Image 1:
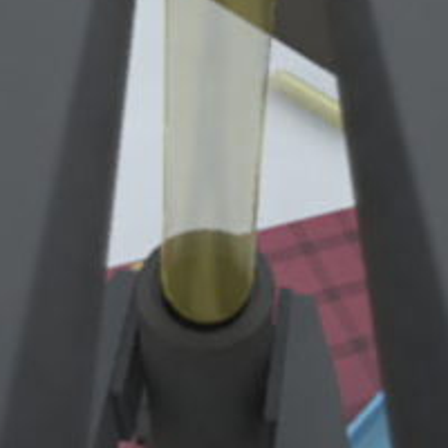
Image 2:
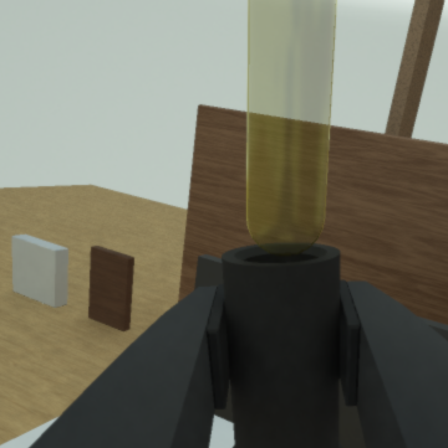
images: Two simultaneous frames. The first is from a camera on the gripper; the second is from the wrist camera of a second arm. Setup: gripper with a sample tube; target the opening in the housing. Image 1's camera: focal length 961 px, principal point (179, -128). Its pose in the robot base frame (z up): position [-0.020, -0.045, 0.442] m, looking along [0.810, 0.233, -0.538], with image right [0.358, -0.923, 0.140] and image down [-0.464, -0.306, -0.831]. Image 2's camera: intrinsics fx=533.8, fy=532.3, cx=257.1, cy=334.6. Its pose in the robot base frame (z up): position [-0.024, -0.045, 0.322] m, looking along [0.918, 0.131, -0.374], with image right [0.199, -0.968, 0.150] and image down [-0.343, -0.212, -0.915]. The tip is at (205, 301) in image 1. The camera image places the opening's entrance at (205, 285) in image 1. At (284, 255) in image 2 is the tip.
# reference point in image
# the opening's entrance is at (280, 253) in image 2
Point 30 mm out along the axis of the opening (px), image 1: (198, 153)
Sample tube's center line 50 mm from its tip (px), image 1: (216, 62)
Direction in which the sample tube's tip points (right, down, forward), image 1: [-0.02, 0.88, 0.48]
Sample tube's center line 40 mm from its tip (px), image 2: (291, 17)
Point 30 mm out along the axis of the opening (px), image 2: (275, 86)
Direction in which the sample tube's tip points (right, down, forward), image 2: [-0.02, 0.94, 0.33]
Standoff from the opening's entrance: 0.0002 m
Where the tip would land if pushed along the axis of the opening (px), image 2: (284, 256)
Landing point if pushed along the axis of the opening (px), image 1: (205, 302)
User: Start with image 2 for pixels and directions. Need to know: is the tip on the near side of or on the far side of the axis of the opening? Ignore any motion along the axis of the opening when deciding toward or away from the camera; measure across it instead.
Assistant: Near side
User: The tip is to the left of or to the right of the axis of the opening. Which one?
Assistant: Right
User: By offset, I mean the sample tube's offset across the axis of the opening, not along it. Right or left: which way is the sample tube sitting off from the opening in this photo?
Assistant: right
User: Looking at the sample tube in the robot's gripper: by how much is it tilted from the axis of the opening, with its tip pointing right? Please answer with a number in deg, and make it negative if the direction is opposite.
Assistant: -3.5
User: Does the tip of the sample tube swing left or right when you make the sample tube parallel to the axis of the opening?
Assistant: Right
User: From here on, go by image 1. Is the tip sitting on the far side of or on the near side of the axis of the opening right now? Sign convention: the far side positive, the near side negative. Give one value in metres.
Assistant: -0.0033
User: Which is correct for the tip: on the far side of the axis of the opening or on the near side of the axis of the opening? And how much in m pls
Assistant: Near side, 0.0033 m
